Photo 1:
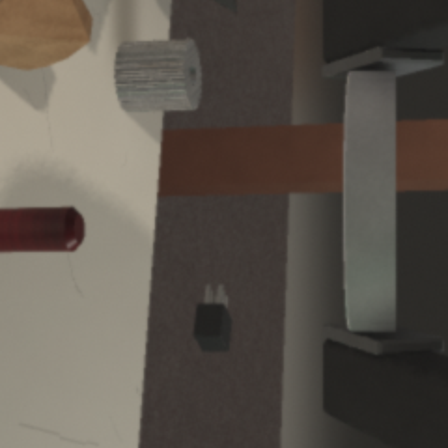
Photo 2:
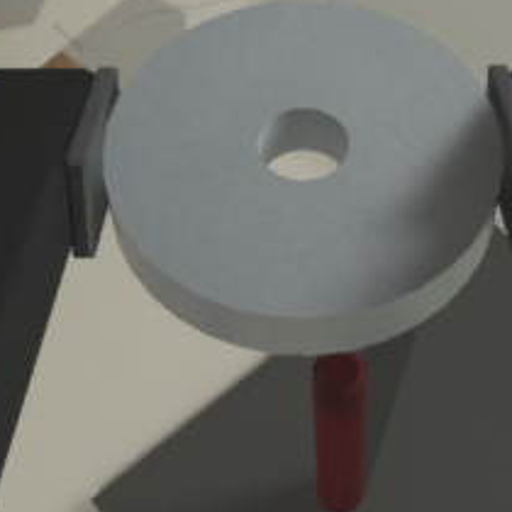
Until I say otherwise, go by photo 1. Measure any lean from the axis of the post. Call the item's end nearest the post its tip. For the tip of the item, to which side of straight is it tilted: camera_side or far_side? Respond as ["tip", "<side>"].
["tip", "camera_side"]
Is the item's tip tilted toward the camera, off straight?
Yes.
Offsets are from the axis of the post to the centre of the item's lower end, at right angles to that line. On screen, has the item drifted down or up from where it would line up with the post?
Up
